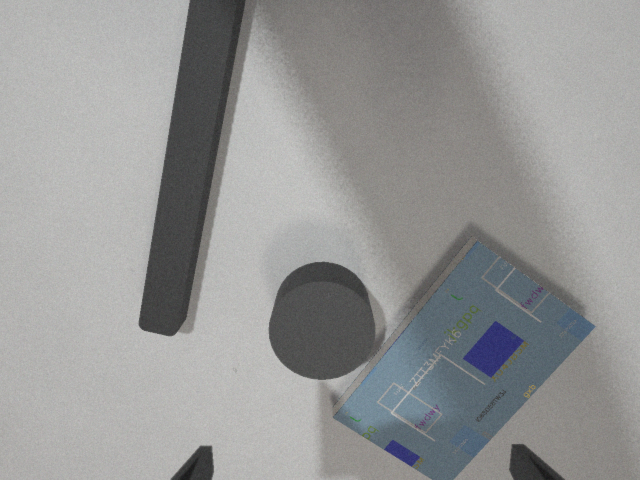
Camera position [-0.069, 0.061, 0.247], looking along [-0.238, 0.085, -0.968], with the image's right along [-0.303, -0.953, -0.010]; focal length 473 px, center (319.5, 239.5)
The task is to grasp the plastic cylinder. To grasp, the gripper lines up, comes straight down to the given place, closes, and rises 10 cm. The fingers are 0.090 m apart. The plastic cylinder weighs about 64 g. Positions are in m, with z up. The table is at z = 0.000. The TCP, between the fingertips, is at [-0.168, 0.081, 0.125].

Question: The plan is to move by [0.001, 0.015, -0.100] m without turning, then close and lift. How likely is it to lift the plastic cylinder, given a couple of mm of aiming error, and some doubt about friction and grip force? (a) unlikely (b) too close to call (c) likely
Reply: c

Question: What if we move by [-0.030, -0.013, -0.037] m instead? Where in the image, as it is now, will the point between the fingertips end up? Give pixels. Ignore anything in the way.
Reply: [408, 445]
